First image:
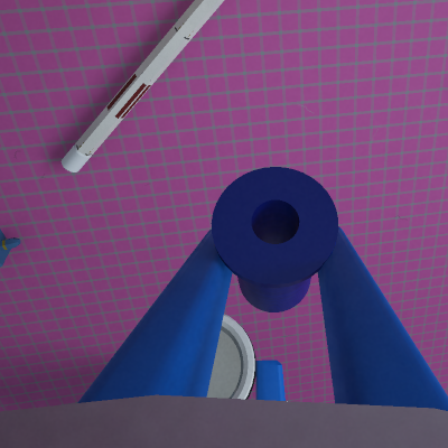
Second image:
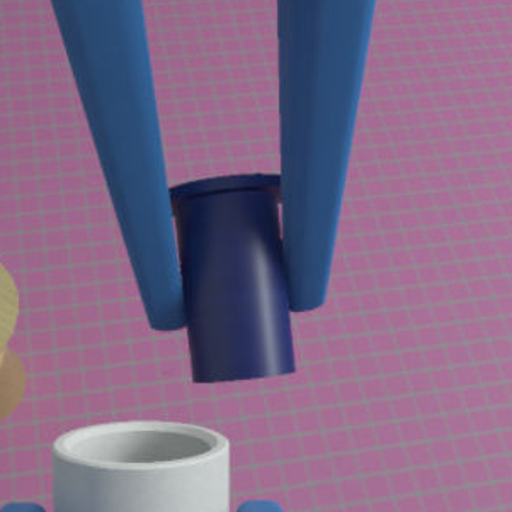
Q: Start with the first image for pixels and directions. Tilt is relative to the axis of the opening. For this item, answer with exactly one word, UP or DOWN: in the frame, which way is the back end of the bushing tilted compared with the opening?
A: UP

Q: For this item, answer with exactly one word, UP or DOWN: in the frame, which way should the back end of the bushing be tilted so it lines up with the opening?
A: DOWN

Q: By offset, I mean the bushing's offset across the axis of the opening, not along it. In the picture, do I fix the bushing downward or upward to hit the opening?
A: Fix it downward in the picture.

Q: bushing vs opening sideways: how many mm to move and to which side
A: 16.6 mm, left

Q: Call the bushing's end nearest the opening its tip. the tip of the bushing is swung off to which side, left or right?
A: right

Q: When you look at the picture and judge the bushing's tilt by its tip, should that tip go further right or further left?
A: The tip should go further left.

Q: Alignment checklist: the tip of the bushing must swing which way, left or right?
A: left
